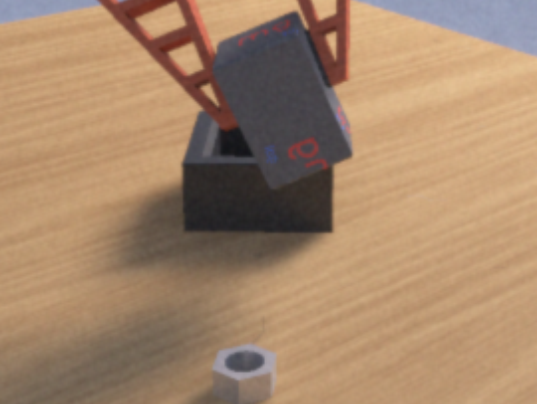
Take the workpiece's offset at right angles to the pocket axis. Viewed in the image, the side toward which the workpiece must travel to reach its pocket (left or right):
Left
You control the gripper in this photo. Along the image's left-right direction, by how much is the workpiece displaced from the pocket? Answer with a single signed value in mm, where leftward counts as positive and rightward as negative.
-13.6 mm
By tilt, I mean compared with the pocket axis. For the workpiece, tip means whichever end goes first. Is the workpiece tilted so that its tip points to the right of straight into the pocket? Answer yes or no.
yes
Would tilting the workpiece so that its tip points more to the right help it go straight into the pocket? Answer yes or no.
no
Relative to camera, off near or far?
Near
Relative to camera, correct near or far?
Far
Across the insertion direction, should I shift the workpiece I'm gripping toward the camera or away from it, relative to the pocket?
I should shift it away from the camera.
